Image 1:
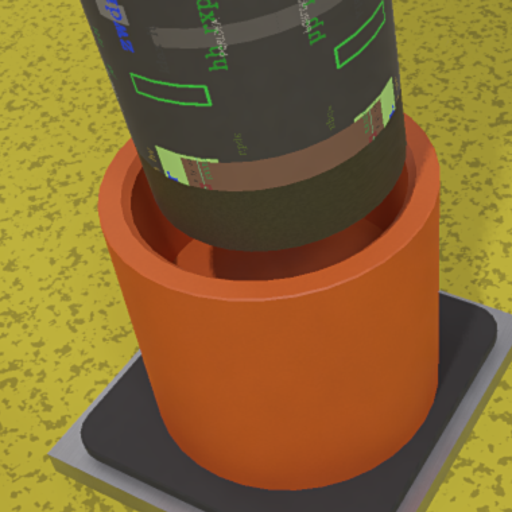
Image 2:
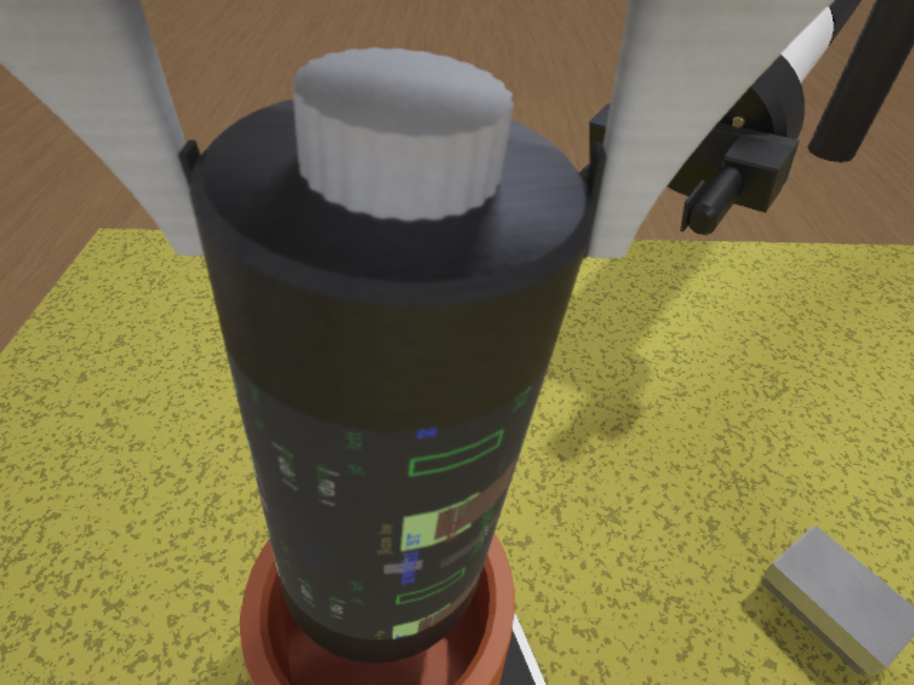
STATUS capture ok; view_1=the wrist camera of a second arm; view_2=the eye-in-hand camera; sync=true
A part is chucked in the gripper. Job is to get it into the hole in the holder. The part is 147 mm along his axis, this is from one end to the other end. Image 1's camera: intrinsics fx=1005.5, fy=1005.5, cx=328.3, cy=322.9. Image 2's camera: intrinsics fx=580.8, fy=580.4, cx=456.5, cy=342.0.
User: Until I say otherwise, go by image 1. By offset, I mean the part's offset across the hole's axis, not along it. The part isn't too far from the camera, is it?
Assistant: No, it isn't.
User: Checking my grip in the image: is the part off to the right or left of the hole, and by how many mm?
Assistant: Right, 3.2 mm
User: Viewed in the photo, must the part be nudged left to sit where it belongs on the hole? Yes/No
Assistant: Yes
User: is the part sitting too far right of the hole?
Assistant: yes
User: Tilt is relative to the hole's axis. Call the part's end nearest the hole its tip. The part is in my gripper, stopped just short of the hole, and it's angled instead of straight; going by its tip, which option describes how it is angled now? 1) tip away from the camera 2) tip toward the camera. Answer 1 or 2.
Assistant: 1
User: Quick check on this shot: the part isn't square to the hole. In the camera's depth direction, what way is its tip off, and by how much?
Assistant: Away from the camera, 3°
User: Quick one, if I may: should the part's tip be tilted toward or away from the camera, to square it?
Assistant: Toward
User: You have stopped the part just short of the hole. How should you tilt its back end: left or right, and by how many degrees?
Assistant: Right, 4°
